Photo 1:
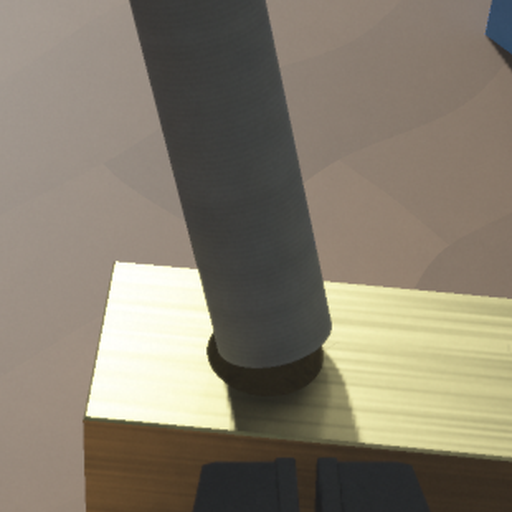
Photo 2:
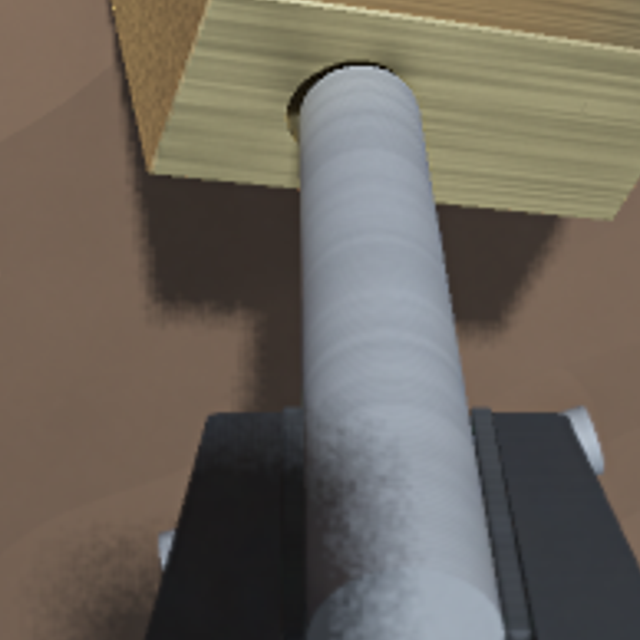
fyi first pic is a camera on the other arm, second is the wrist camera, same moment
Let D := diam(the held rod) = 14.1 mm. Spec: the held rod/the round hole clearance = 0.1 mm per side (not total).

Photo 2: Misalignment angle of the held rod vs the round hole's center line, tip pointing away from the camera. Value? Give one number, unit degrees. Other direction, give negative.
20

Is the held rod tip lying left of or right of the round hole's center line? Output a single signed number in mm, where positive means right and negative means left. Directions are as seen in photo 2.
1.0

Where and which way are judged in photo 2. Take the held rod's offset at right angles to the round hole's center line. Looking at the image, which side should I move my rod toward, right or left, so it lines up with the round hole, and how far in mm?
Left, 1.0 mm

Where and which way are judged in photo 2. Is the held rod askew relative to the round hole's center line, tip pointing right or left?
Right
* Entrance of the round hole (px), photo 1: (265, 352)
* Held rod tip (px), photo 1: (274, 335)
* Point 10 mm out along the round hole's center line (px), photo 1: (271, 293)
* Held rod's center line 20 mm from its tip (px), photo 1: (240, 186)
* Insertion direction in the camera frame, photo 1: [-0.04, 0.64, 0.76]
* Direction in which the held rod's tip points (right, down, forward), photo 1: [0.22, 0.80, 0.55]
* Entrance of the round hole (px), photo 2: (346, 109)
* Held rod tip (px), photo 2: (359, 123)
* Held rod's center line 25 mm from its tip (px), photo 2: (368, 225)
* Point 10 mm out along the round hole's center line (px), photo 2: (365, 168)
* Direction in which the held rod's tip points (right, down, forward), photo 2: [0.00, -0.56, 0.83]
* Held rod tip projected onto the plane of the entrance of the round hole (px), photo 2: (354, 107)
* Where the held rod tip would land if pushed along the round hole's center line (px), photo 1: (273, 351)
